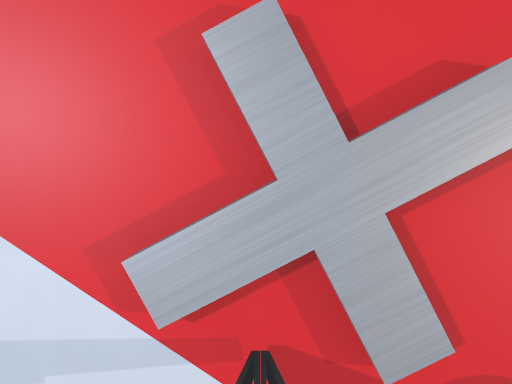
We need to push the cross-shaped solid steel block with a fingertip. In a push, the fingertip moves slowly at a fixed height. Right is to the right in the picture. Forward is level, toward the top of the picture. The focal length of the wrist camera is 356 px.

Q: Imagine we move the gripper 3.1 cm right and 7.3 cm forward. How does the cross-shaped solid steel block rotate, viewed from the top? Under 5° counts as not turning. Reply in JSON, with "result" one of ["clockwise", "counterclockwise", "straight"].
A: {"result": "straight"}

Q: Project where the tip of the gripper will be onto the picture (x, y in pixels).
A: [340, 178]
